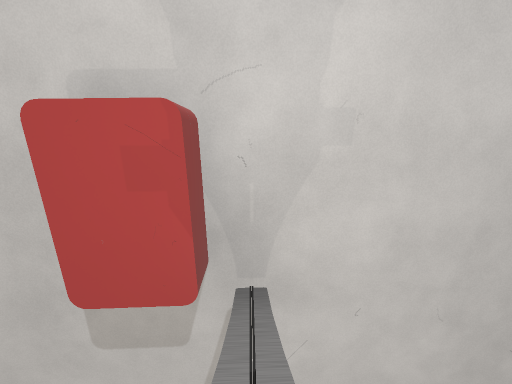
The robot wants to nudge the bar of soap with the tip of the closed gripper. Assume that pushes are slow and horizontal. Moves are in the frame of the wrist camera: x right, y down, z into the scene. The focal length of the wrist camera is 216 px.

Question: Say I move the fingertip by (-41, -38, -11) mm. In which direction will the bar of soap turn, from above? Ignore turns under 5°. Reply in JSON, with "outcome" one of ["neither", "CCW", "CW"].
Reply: {"outcome": "CW"}
